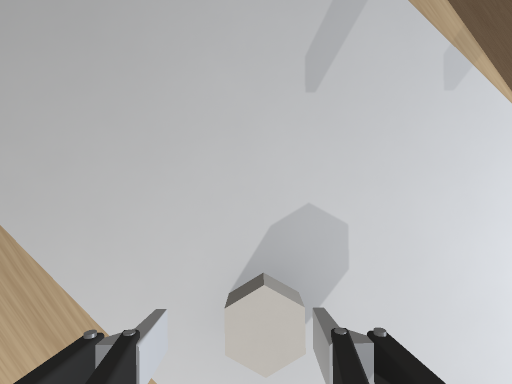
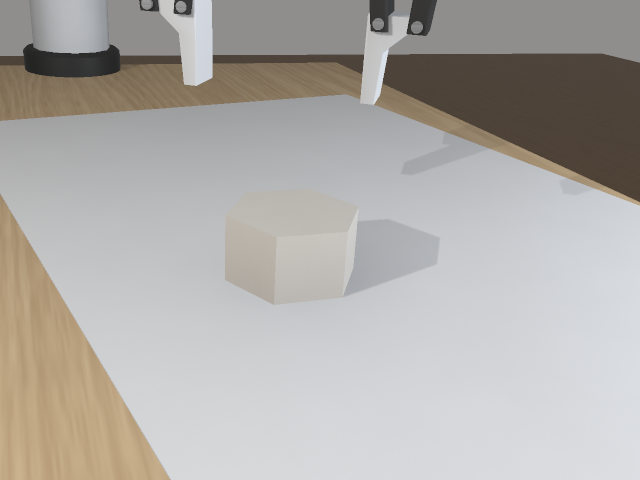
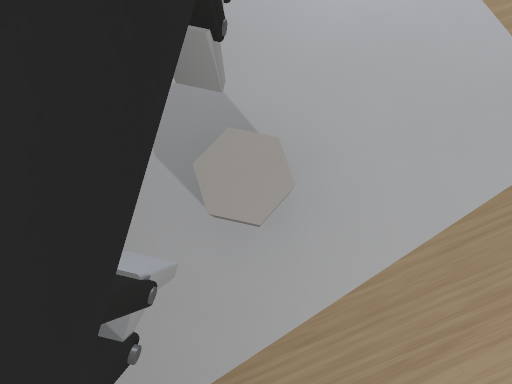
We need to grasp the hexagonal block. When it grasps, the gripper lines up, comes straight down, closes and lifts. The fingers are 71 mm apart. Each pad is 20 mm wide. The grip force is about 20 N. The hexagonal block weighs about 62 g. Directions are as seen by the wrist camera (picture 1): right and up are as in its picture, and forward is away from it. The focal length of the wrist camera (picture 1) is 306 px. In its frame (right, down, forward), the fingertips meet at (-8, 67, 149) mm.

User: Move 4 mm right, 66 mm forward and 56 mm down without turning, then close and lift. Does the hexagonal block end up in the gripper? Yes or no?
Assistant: No
